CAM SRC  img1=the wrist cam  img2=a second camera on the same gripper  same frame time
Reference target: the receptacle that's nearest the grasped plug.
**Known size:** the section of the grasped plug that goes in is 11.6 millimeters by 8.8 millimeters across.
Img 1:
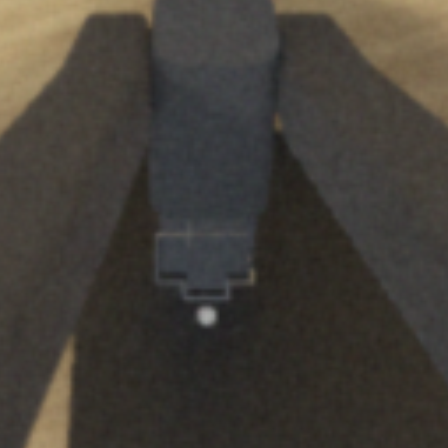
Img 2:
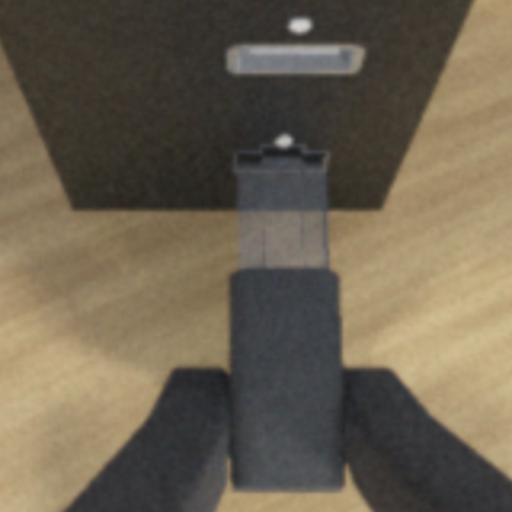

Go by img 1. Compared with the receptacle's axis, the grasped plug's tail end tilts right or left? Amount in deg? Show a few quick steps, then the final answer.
Tip at [204, 252]
30 mm back along its center line: [211, 95]
If it were straight, that would be at [211, 95]
The difference has a component of 0.2 px left
At about 8.68 px/mm, that's 0.2 / 8.68 = 0.0 mm
Its tail end leans asin(0.0 / 30) = 0° that way
Final answer: 0 degrees
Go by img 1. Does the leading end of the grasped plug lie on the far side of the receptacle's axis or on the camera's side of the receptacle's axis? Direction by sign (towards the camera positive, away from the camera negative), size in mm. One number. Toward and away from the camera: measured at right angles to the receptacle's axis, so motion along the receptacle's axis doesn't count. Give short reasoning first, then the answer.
Img 1: tip at [204, 252], receptacle at [204, 257]
Img 2: tip at [280, 171], receptacle at [280, 162]
Let g be the gap along the axis, d the offset away from img 1's camera, and s the offset to the right in img 1
s ≈ 0.0 mm
In img 1 it looks 0.7 mm out along the axis: 0.57 g + 0.82 d = 0.7
In img 2 it looks 1.2 mm out along the axis: 0.94 g + 0.35 d - 0.05 s = 1.2
Solving: g = 1.3 mm, d = 0.0 mm
Final answer: 0.0
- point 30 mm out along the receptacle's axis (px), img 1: [211, 102]
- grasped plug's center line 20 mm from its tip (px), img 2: [283, 316]
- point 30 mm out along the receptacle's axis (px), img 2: [284, 383]
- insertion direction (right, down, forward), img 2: [0.00, -0.95, 0.32]
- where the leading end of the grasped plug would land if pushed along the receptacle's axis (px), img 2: [280, 162]
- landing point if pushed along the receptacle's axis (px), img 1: [204, 258]
